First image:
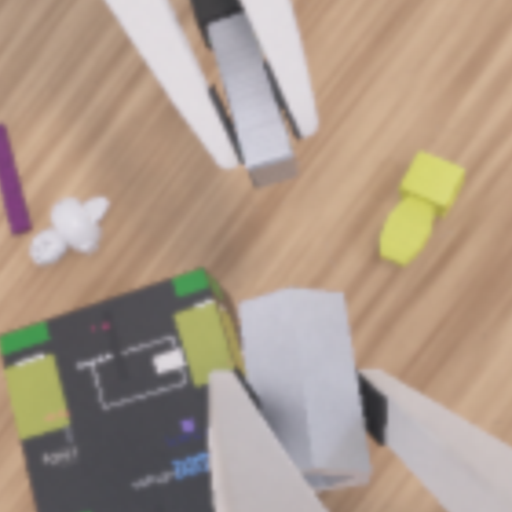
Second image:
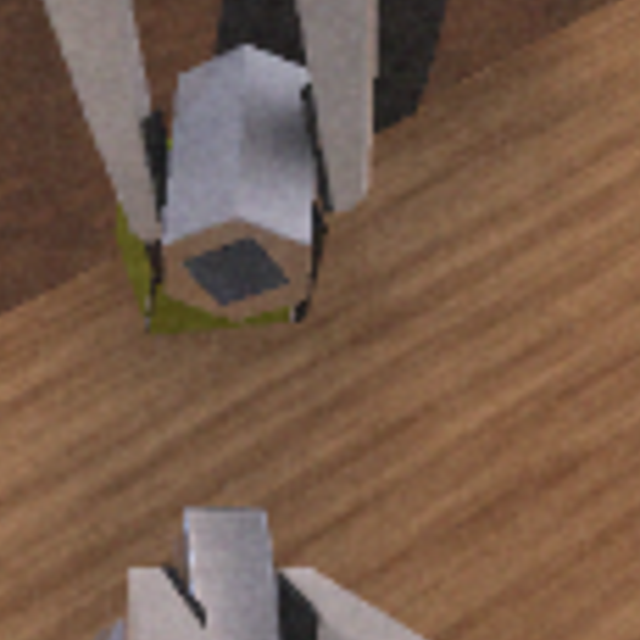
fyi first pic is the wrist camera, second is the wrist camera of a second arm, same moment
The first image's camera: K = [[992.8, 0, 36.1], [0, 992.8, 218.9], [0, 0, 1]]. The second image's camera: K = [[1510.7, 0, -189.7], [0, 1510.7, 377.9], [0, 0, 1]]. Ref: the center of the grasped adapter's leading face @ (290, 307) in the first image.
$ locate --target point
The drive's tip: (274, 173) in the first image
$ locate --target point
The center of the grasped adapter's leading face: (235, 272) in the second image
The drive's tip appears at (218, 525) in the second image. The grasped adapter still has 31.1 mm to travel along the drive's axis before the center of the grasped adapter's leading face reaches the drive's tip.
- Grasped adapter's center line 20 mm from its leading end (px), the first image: (305, 419)
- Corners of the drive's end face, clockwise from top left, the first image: (250, 171), (291, 158), (298, 176), (258, 188)
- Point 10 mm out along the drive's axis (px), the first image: (287, 217)
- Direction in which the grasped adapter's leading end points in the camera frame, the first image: [-0.01, -0.90, 0.44]
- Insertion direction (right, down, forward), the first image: [-0.13, -0.87, 0.48]
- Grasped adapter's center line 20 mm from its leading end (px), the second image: (242, 156)
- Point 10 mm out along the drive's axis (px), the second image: (211, 453)
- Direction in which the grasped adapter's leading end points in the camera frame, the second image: [-0.20, 0.80, -0.56]
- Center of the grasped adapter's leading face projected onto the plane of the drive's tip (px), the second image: (261, 486)
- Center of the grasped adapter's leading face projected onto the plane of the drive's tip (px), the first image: (249, 159)

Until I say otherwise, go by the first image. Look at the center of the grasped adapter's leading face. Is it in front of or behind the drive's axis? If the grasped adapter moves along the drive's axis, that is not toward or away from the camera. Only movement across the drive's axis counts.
In front

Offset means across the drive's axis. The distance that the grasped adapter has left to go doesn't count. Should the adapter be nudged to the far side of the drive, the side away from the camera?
Yes

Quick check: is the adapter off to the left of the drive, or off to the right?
It's off to the left.

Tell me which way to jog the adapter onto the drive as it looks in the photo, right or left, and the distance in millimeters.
Right, 3.9 millimeters

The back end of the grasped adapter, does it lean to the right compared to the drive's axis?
No
